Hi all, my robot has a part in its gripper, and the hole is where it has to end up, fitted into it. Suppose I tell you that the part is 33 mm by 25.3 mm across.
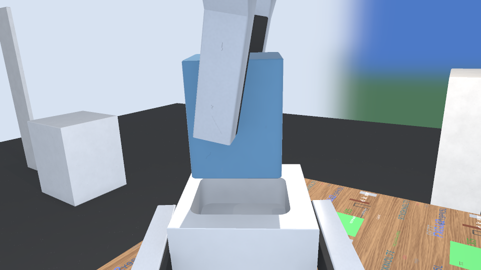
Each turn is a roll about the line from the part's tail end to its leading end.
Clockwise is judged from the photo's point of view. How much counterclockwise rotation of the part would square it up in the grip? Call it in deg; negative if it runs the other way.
-9
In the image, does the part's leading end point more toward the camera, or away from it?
away
